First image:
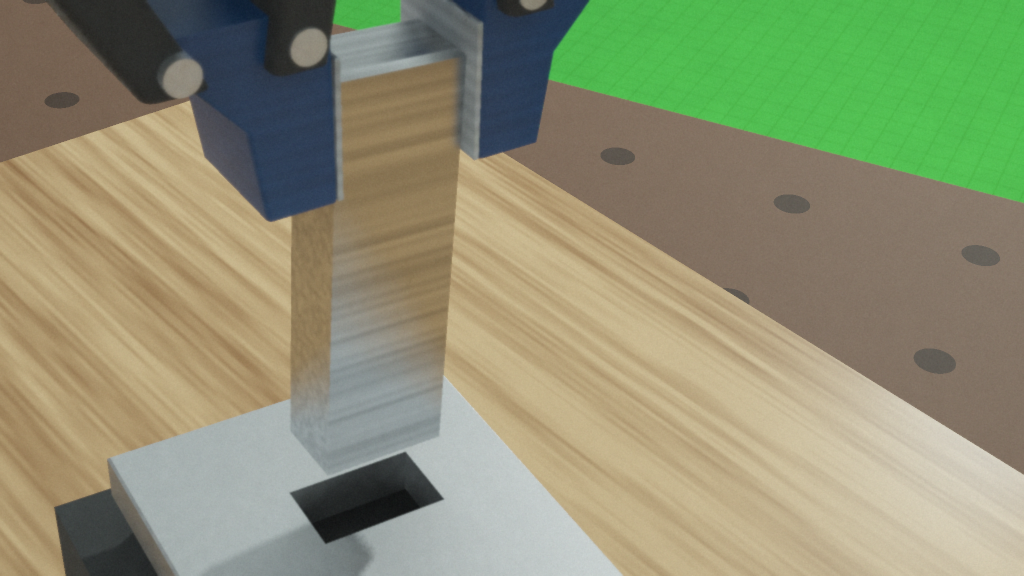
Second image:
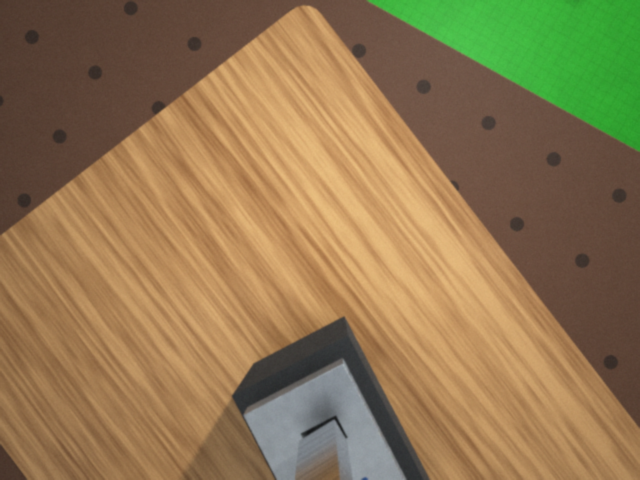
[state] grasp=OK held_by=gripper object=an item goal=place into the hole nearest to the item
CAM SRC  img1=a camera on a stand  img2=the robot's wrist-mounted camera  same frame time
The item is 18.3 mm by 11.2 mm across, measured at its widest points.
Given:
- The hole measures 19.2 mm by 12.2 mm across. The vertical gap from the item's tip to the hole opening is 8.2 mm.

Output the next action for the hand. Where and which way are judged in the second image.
Tilt the item's rear end 2 degrees to the left, pivoting on its tip. Roll it 3 degrees clockwise, as seen from its rear end. Shift the item 3.3 mm further from the camera. Then push it straight in.
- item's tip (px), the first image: (364, 438)
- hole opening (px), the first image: (367, 496)
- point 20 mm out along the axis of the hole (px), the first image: (365, 389)
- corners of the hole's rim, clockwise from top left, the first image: (289, 492), (405, 451), (444, 499), (325, 544)
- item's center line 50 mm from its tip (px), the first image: (376, 132)
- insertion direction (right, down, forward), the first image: [-0.04, 0.82, 0.57]
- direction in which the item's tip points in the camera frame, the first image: [-0.08, 0.83, 0.55]
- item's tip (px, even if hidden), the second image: (323, 439)
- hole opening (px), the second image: (324, 435)
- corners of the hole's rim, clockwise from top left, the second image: (300, 433), (336, 415), (347, 437), (312, 456)
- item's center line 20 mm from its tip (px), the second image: (323, 472)
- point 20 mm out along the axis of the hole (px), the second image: (322, 466)
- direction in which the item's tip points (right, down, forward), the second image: [-0.03, 0.02, 1.00]
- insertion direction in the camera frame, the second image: [0.01, 0.00, 1.00]
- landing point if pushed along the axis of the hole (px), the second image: (323, 428)
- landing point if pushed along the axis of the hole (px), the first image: (365, 480)

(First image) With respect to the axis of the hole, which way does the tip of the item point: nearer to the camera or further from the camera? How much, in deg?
nearer, 1 degree

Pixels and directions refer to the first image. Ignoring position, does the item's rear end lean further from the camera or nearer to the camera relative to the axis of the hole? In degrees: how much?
further, 1 degree
